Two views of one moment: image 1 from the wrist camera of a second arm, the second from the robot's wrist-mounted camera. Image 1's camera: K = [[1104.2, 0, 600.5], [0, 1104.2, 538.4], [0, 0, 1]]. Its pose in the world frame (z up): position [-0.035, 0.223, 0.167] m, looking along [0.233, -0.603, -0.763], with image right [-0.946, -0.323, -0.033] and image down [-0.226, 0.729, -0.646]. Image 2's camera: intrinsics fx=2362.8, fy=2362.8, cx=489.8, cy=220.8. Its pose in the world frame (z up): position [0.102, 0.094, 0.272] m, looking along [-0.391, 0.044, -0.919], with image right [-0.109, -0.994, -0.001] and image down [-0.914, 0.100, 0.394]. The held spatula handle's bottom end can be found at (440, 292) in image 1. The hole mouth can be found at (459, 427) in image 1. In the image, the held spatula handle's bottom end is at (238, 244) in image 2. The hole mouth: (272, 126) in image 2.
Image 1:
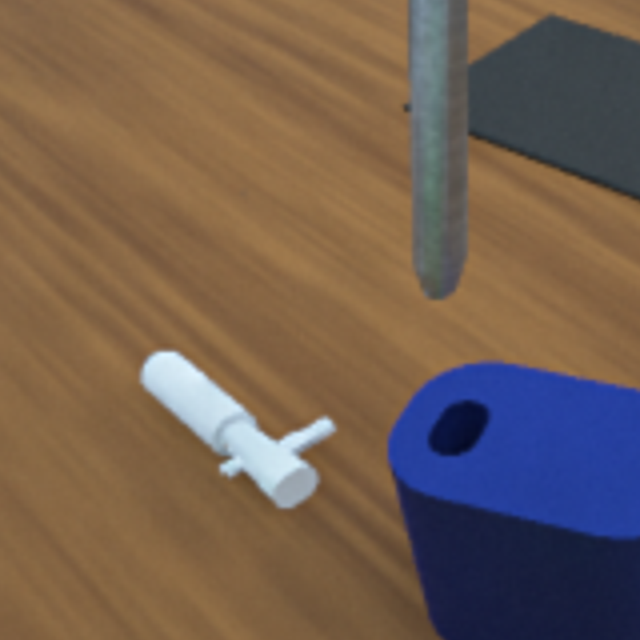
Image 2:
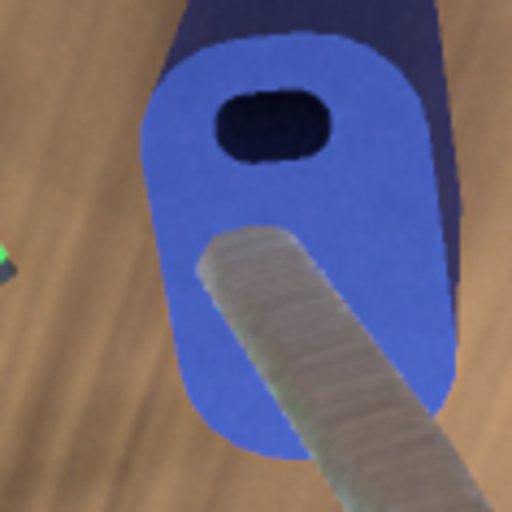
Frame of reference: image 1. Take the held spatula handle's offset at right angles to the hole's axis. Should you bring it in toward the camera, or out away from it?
Out away from it

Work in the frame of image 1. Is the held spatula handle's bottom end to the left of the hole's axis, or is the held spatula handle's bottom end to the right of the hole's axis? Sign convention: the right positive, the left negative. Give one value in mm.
+0.7

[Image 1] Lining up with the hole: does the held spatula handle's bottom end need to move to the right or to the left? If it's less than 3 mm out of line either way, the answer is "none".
none
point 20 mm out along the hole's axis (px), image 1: (438, 314)
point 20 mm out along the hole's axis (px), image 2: (253, 207)

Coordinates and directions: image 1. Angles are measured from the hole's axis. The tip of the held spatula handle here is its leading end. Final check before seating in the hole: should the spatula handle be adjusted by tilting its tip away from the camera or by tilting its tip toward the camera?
It should be adjusted by tilting its tip 17° away from the camera.

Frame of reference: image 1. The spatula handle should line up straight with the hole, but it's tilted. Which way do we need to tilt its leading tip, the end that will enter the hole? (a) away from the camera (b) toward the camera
a
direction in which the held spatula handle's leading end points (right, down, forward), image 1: [-0.07, 0.85, 0.52]
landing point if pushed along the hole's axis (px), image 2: (263, 142)

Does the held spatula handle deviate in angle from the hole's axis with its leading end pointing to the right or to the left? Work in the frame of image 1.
left

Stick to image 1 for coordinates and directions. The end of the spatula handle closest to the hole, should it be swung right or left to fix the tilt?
It should be swung right.

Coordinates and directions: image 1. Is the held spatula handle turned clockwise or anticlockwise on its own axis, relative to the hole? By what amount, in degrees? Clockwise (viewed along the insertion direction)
2 deg anticlockwise

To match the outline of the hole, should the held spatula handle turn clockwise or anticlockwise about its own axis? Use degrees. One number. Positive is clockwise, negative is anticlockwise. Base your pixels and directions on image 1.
+2
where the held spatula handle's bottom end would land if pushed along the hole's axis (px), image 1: (465, 435)
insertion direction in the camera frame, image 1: [0.03, 0.65, 0.76]
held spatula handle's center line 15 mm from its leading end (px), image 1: (439, 167)
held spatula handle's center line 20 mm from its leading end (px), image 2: (297, 329)
